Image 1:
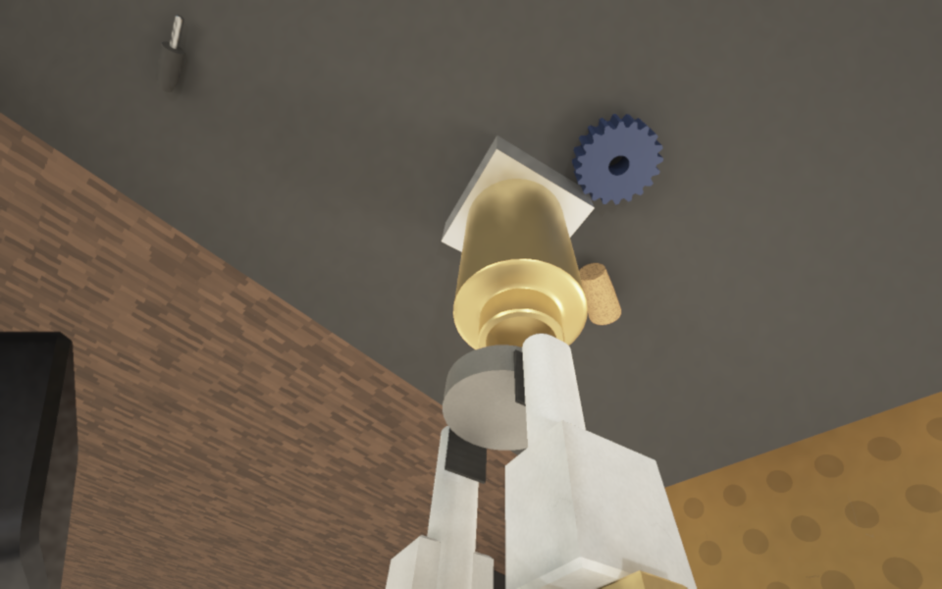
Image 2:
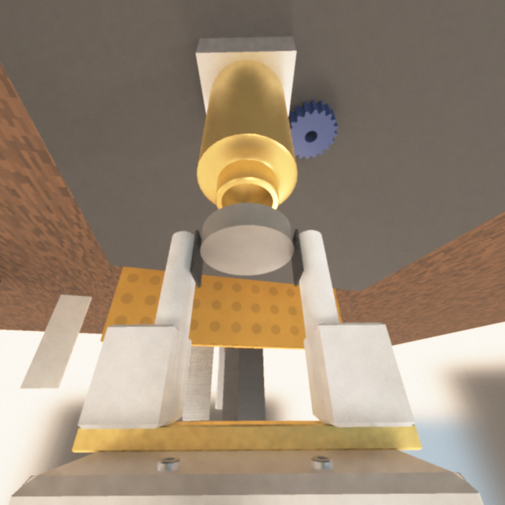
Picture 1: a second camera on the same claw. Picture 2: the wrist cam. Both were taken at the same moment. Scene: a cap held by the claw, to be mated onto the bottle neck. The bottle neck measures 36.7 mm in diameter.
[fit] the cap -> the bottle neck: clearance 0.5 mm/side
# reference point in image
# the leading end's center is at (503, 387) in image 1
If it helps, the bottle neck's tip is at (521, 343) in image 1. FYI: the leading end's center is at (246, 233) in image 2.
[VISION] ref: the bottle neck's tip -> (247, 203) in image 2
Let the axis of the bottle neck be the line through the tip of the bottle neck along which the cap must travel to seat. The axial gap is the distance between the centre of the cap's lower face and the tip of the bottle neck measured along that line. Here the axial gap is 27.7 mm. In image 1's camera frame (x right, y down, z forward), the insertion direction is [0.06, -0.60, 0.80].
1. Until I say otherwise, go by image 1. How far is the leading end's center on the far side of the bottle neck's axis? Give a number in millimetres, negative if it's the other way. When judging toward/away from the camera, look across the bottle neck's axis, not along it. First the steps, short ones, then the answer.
Image 1: leading end at (503, 387), bottle neck at (521, 343)
Image 2: leading end at (246, 233), bottle neck at (247, 203)
Let g be the gap along the axis, d the offset away from image 1's camera, and s the offset to the right in image 1
s ≈ -7.3 mm
In image 1 it looks 15.5 mm out along the axis: 0.69 g + 0.72 d + 0.02 s = 15.5
In image 2 it looks -0.2 mm across the axis (right is positive): -0.81 d + 0.58 s = -0.2
Solving: g = 27.9 mm, d = -5.0 mm
Answer: -5.0
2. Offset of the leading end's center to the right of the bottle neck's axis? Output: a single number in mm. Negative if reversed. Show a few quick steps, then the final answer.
Leading end at (503, 387), bottle neck at (521, 343)
Gap along the axis ≈ 27.7 mm
Pushed straight on, it lands at (503, 335)
Its miss has a component of 17.3 px to the left
Scale that way ≈ 2.38 px/mm
Offset = 17.3 / 2.38 = 7.3 mm
Answer: -7.3
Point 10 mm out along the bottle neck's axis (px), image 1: (521, 360)
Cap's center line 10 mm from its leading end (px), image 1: (503, 409)
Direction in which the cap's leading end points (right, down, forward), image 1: [0.07, -0.58, 0.81]
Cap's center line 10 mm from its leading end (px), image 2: (247, 251)
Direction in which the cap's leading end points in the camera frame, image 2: [-0.02, -0.84, 0.54]
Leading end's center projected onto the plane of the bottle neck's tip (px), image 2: (246, 192)
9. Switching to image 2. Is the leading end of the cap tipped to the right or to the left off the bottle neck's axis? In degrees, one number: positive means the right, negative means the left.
-1
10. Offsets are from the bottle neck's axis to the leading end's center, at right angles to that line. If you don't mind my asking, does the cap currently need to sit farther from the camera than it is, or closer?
farther
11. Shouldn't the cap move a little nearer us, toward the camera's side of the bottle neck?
No
